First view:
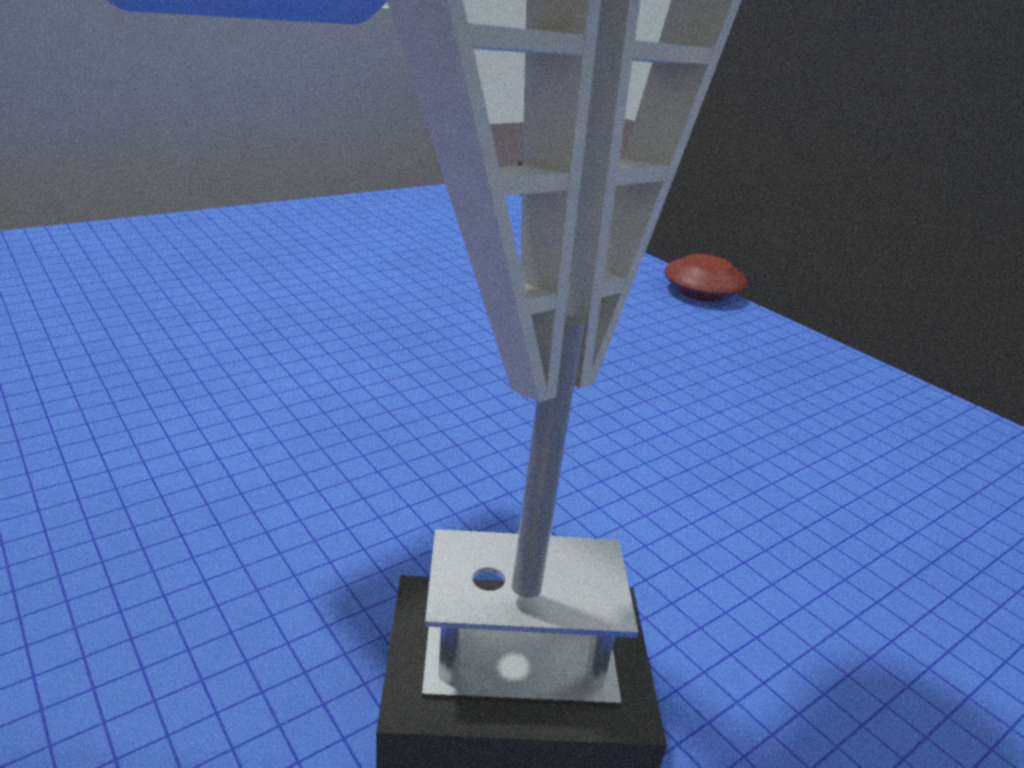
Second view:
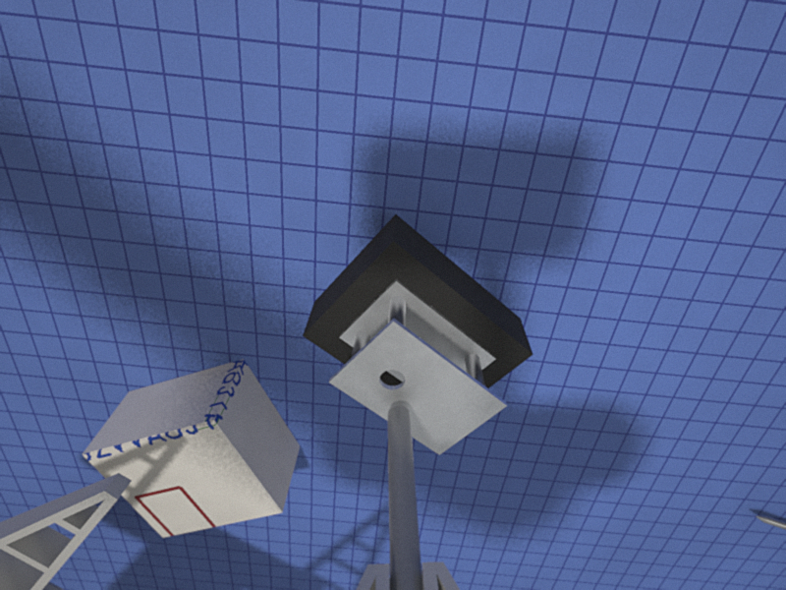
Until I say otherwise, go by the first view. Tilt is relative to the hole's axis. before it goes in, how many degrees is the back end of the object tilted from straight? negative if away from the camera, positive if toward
-4°

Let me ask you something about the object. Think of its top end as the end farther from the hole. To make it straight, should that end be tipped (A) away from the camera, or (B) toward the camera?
B

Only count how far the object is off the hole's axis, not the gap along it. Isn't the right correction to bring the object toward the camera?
No

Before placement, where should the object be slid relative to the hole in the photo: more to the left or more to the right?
It should be slid more to the left.

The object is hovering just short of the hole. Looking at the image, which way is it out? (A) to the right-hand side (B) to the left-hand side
A

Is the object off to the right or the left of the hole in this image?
The right
